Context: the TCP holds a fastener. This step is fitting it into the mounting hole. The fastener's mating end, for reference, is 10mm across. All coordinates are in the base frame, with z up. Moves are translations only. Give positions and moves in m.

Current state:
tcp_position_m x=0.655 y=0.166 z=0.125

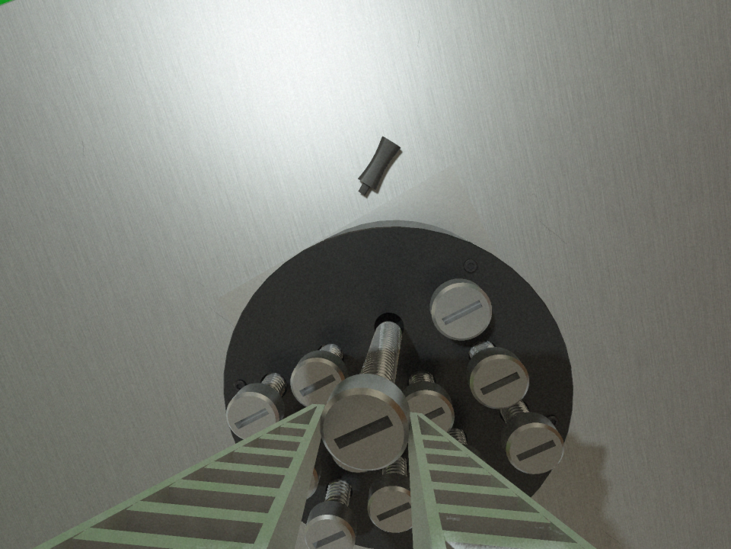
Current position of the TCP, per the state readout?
x=0.655 y=0.166 z=0.125

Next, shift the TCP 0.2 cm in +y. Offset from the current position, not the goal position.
x=0.000 y=0.002 z=0.000
